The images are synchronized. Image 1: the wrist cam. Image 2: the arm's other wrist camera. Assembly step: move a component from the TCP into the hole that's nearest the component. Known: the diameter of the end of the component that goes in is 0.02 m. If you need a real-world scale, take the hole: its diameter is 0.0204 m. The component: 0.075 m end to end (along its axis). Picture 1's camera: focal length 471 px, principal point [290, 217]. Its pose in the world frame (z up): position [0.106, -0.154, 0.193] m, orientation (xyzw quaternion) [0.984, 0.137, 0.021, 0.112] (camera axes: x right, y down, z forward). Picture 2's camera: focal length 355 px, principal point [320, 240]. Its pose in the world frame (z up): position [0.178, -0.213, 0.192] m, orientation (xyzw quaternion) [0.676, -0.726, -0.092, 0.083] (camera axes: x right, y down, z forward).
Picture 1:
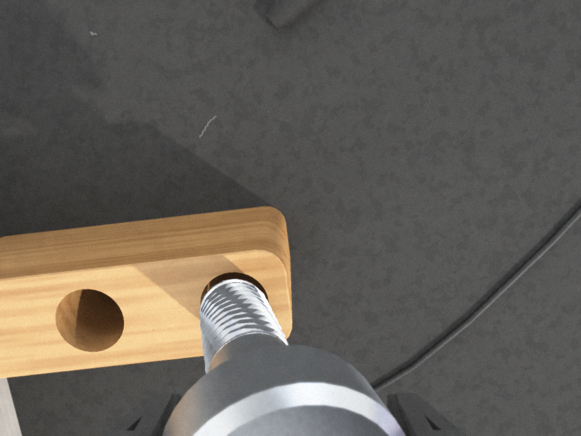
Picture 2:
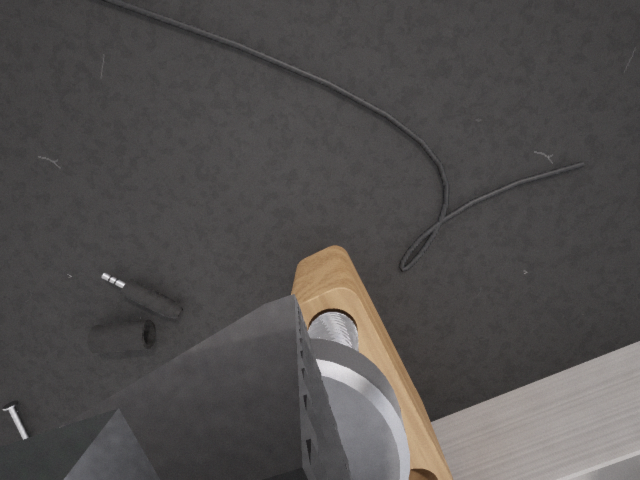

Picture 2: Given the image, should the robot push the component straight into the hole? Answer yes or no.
No. Swing the component's back end 5° to the right and 12° away from the viewer, pivoting on its tip. Then guide it straight in.
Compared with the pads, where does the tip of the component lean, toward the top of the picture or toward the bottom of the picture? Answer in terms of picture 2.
down
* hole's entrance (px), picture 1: [234, 304]
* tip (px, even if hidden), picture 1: [233, 310]
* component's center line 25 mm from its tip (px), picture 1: [245, 349]
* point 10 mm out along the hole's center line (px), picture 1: [230, 319]
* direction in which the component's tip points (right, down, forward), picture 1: [-0.23, -0.20, 0.95]
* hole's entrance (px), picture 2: [332, 331]
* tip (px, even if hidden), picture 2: [333, 335]
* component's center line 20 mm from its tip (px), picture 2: [329, 354]
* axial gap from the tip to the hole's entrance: 3.4 mm
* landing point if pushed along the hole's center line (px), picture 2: [333, 331]
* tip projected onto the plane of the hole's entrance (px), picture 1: [234, 305]
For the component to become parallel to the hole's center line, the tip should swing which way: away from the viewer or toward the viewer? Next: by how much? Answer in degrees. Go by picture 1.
toward, 5°
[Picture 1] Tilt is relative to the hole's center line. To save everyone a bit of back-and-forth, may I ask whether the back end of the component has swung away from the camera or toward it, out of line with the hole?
Toward
